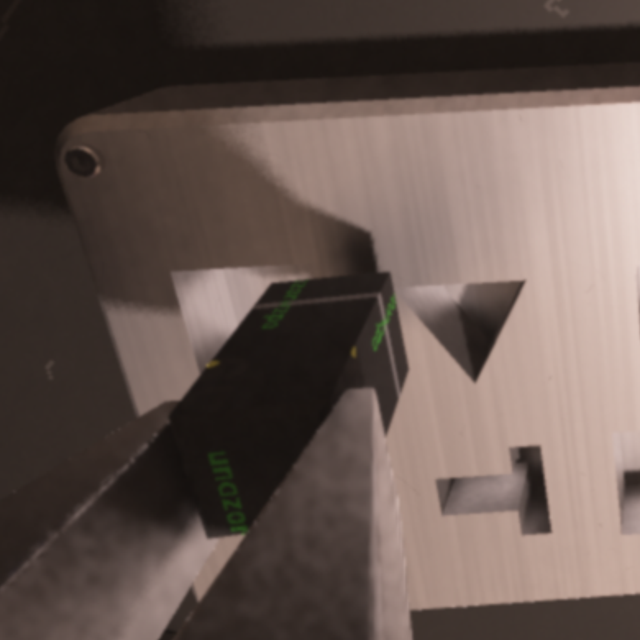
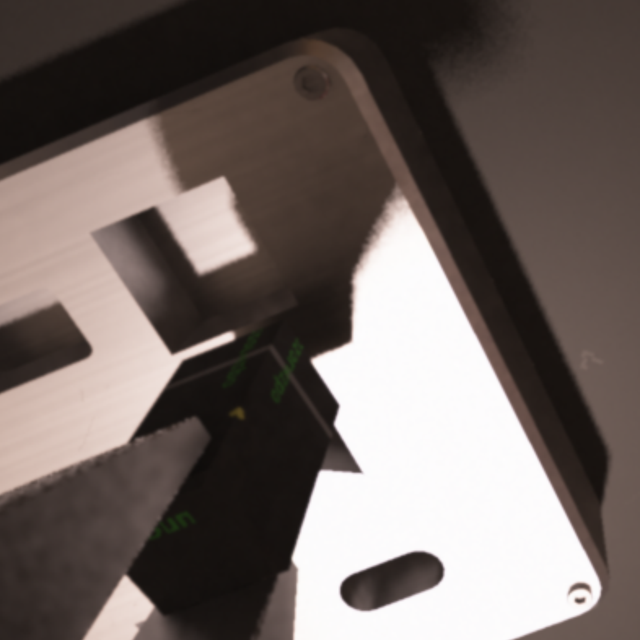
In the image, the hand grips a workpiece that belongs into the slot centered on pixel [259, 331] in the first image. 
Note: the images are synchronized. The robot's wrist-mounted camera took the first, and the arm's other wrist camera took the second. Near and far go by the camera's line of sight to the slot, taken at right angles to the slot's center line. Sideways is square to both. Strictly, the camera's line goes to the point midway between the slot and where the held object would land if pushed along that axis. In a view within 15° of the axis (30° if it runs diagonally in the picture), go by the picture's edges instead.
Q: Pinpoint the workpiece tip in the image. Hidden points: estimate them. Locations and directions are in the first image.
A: (344, 323)
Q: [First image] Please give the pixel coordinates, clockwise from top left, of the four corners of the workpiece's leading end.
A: (283, 285), (385, 275), (402, 360), (304, 371)
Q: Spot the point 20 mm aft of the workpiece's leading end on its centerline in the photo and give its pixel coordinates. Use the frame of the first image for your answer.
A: (298, 409)
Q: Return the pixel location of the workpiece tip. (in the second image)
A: (265, 379)
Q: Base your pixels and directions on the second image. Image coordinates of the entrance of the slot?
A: (196, 269)
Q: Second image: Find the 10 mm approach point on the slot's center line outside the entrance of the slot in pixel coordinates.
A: (166, 297)
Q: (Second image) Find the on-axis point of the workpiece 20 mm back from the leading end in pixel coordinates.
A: (218, 477)
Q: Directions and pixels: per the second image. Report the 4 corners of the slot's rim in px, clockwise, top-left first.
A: (89, 232), (223, 176), (298, 304), (171, 355)
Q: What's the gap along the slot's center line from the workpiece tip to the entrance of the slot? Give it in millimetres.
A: 8 mm
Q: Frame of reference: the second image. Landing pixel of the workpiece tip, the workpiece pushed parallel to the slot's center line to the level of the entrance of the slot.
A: (282, 352)
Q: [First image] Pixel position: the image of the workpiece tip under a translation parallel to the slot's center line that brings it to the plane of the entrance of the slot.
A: (364, 297)
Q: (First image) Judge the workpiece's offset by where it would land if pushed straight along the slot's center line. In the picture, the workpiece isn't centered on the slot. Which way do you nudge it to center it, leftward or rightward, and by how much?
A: Leftward, 8 mm
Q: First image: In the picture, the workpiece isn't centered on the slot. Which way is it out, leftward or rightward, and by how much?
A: Rightward, 8 mm
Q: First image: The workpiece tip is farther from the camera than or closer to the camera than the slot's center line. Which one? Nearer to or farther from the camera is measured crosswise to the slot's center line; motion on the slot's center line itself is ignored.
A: Closer
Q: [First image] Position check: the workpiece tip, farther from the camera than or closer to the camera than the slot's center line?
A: Closer
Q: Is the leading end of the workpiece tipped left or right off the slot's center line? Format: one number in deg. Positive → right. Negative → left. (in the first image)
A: -4
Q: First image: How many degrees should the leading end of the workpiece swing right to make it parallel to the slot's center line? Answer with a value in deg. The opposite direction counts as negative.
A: +4
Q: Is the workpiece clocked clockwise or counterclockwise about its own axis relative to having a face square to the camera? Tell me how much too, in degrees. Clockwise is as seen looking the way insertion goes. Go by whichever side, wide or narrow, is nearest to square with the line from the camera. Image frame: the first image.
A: 34° counterclockwise
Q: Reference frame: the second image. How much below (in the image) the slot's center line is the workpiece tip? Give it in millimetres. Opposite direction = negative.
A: +13
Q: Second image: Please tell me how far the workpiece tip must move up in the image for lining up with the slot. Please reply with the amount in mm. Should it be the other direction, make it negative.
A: +13
